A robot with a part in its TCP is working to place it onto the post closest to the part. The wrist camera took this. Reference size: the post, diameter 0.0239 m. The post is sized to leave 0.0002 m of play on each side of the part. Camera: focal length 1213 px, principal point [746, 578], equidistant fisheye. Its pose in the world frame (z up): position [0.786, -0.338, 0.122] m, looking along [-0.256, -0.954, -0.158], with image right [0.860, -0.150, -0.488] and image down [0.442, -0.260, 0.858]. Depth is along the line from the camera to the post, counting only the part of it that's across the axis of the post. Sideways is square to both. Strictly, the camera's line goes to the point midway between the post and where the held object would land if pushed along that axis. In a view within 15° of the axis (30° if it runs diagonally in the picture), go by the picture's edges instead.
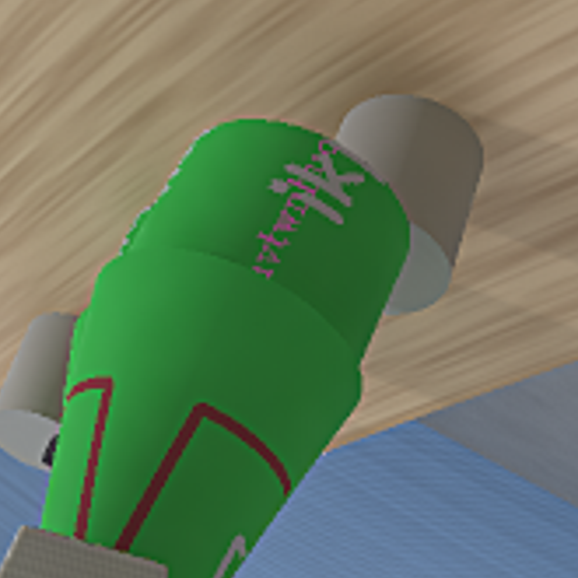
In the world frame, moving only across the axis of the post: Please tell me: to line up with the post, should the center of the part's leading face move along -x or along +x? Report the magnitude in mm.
6 mm +x
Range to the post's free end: 18.2 cm
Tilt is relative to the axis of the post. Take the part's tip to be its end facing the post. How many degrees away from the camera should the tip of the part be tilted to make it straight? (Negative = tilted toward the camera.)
3.8°
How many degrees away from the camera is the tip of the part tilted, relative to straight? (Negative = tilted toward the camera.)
-3.8°
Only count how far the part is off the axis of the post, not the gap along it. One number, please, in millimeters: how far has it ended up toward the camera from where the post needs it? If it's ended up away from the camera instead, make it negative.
+9 mm
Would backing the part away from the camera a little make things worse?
No
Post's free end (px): [371, 263]
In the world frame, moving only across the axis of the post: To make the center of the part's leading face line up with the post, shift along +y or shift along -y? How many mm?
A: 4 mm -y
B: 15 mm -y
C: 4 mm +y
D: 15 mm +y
B
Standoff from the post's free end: 2 mm
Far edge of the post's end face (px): [353, 308]
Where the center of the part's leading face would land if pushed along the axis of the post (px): [298, 197]
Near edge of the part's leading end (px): [318, 131]
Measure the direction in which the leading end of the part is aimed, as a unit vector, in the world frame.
[-0.34, -0.21, -0.91]
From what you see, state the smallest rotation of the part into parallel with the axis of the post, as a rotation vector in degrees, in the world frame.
[-1, 6, -1]
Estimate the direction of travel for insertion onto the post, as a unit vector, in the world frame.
[-0.45, -0.21, -0.87]
